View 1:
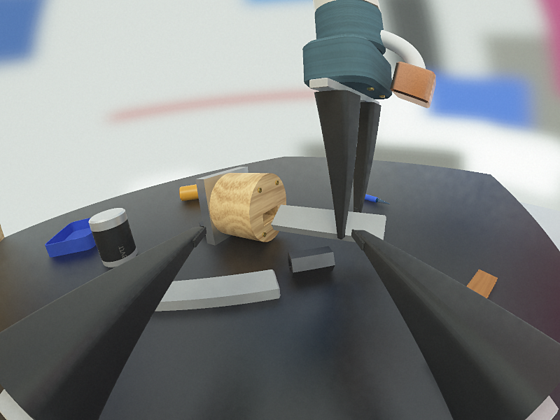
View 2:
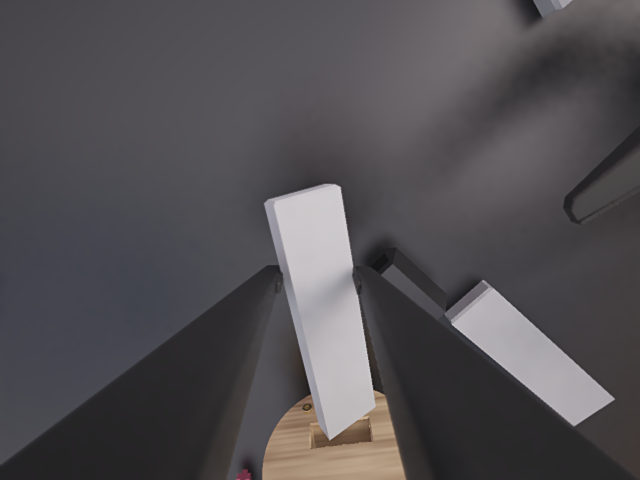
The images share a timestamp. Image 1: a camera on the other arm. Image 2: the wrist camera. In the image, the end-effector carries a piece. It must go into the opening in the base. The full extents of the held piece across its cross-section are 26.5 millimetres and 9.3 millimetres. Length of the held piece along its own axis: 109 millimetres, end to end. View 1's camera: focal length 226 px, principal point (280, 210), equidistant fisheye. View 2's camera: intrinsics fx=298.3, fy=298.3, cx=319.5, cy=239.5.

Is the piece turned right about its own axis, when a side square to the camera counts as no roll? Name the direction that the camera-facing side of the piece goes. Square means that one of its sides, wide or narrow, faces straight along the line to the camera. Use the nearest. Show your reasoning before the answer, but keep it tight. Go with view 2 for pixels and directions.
Across its leading end, its midline runs from (326, 432) to (367, 403)
Square to the camera, that would run from (323, 423) to (373, 412)
So it's rolled about 26° right
=> Yes
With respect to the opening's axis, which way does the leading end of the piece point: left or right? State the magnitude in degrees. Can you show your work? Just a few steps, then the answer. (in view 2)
Leading end at (348, 417)
50 mm back along its center line: (330, 329)
If it were straight, that would be at (332, 329)
The difference has a component of 2.6 px left
At about 2.39 px/mm, that's 2.6 / 2.39 = 1.1 mm
Its tail end leans asin(1.1 / 50) = 1° that way, so its leading end points right
=> 1 degree right
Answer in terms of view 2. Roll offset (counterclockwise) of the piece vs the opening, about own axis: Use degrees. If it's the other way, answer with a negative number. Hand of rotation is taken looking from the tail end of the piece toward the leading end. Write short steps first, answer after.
Across its leading end, its midline runs from (326, 432) to (367, 403)
Matched to the opening, that would run from (323, 421) to (373, 414)
So it's rolled about 31° counterclockwise
=> 31
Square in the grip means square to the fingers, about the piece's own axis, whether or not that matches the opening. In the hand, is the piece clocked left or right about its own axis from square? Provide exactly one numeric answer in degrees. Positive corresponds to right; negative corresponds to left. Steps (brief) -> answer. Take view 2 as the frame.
Across its leading end, its midline runs from (326, 432) to (367, 403)
Square in the fingers, that would run from (323, 421) to (373, 414)
So it's rolled about 31° right
=> 31
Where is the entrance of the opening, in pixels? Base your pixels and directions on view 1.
(270, 215)
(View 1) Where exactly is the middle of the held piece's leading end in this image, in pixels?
(276, 217)
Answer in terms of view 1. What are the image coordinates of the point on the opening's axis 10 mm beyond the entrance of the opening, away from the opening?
(279, 216)
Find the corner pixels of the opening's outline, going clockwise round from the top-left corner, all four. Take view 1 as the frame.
(263, 214), (277, 206), (278, 216), (264, 225)
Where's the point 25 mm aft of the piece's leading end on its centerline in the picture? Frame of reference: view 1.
(298, 219)
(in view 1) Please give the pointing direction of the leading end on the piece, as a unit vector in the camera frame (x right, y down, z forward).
[-0.88, -0.10, 0.46]
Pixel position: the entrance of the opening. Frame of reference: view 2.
(340, 431)
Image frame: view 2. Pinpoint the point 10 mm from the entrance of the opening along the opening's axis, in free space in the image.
(337, 416)
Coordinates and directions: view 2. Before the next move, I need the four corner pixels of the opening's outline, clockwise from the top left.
(311, 424), (367, 417), (371, 439), (310, 447)
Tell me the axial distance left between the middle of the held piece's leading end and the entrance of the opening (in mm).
9.9
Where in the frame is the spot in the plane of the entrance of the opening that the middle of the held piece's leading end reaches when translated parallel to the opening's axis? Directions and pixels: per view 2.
(350, 432)
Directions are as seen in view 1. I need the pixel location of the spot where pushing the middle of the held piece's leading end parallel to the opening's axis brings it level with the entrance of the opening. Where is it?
(268, 215)
